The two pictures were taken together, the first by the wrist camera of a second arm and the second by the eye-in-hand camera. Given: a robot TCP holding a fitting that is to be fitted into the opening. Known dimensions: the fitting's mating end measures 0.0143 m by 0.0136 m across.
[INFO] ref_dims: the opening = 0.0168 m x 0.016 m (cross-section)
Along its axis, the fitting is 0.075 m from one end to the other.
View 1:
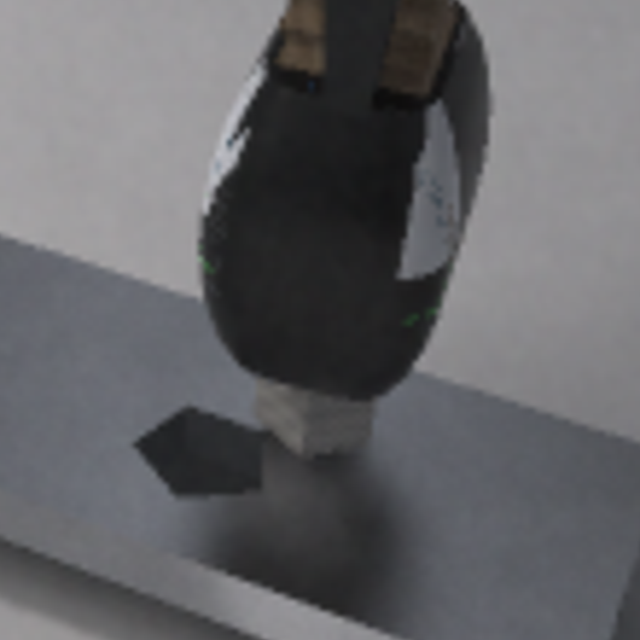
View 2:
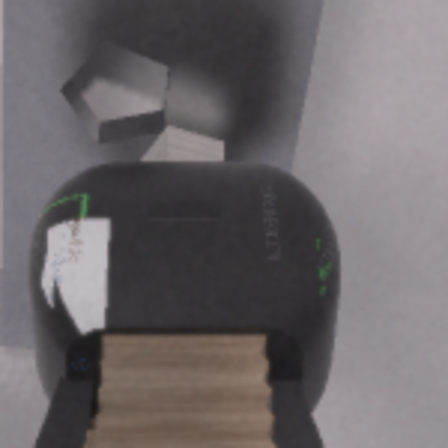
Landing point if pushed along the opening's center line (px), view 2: (183,161)
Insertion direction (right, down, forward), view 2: [0.00, -0.66, 0.75]
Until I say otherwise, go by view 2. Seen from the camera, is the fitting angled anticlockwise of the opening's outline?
Yes
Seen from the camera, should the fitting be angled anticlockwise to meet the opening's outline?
No
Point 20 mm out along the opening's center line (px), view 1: (220,319)
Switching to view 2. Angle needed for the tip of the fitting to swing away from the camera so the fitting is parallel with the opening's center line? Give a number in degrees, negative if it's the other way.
0.0
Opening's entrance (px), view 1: (205,453)
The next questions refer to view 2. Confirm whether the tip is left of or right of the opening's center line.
Right
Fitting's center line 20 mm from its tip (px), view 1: (333,287)
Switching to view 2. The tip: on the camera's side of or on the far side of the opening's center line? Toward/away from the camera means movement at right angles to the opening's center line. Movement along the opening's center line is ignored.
Far side
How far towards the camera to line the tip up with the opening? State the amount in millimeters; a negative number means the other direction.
+10
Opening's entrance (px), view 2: (119,95)
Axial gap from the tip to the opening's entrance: 1 mm
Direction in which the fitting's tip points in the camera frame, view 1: [-0.04, 0.88, 0.47]
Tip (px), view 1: (314,420)
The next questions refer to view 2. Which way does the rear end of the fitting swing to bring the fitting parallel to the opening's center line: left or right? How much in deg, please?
0.0 deg
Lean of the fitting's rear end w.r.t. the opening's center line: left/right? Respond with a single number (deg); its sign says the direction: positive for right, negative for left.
0.0
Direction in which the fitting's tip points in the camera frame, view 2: [0.00, -0.66, 0.75]
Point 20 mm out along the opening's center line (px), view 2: (113,163)
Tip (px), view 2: (183,165)
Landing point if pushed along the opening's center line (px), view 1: (313,428)
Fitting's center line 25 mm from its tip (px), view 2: (183,256)
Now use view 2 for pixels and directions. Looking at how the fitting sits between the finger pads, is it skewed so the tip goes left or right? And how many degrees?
0.0 deg
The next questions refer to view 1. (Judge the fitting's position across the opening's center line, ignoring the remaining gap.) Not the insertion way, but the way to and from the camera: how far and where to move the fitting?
8 mm closer to the camera
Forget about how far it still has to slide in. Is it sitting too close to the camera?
No
